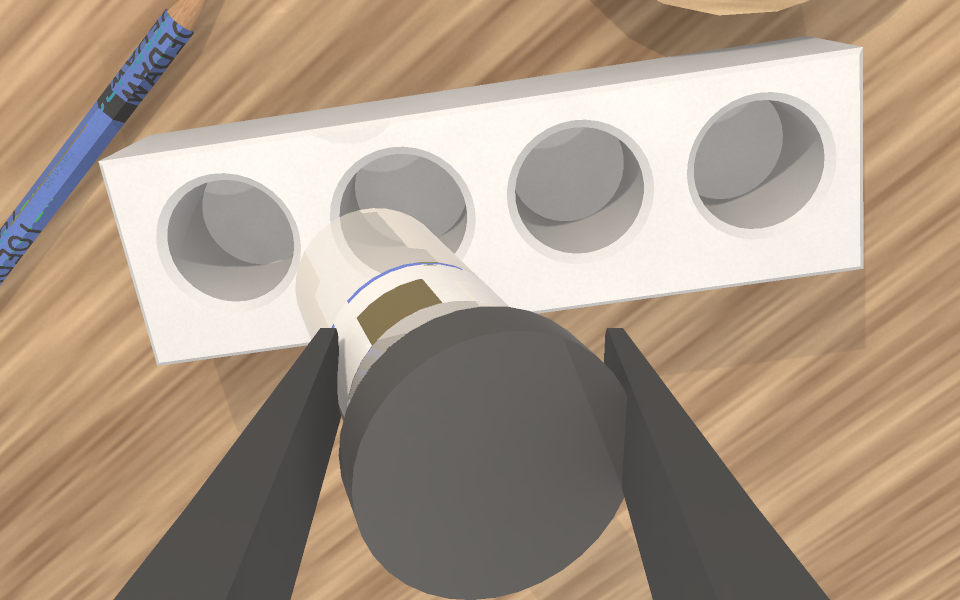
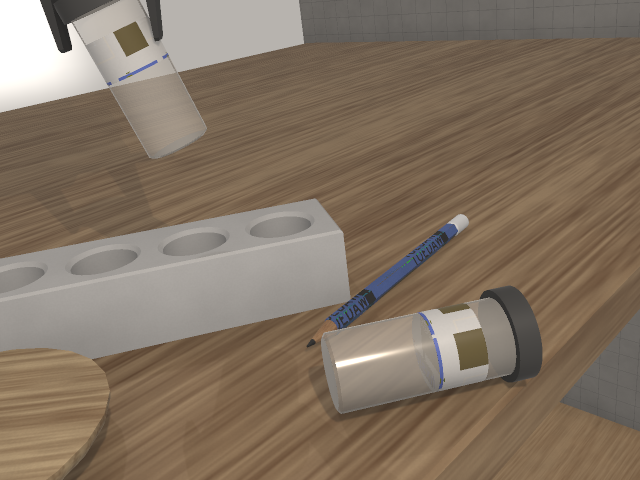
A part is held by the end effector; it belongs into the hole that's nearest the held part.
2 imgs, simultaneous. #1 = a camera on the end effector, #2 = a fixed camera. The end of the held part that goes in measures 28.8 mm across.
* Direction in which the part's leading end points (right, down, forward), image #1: [-0.30, -0.32, 0.90]
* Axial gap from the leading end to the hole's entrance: 47.1 mm
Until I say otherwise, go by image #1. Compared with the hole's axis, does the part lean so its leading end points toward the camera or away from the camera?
Away
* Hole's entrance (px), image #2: [193, 240]
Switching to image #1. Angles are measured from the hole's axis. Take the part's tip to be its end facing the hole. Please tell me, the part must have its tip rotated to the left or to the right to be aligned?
To the right.
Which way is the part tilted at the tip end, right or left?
Left
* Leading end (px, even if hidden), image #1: [372, 282]
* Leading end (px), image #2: [179, 144]
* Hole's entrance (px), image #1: [402, 219]
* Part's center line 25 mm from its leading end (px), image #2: [151, 93]
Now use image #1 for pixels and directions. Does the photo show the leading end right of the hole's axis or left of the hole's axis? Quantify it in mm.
2.2 mm left
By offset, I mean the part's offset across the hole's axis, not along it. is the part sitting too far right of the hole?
no
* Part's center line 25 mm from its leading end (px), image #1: [404, 329]
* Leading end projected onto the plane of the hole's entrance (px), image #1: [393, 218]
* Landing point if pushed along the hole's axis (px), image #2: [198, 240]
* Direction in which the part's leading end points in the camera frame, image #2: [0.40, 0.83, 0.38]
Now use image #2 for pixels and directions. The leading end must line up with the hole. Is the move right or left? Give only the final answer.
Left
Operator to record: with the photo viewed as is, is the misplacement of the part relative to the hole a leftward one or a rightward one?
Rightward
